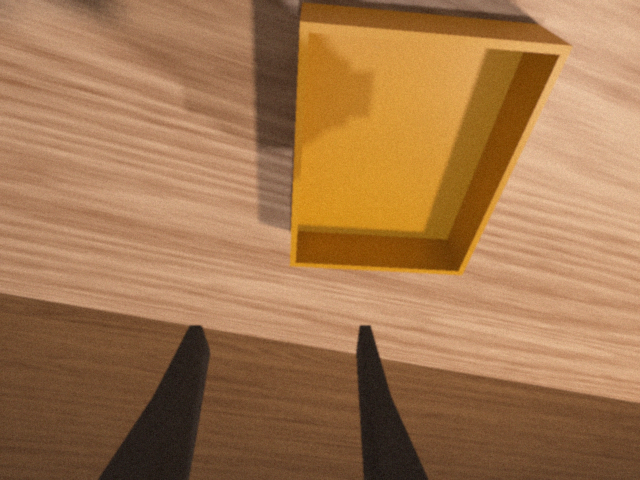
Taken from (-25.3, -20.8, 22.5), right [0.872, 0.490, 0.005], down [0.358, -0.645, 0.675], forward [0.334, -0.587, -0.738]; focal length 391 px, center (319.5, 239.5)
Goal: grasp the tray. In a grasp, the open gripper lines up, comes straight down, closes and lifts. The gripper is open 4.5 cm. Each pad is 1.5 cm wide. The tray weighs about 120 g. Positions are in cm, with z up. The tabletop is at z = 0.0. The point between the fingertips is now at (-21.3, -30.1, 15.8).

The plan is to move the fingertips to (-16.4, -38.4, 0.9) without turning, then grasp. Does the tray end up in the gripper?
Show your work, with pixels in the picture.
Open fingertips: (277, 239) and (337, 239)
Their height above the table: 0.9 cm
Way in: a finger hits the tray at (338, 268).
Answer: No.
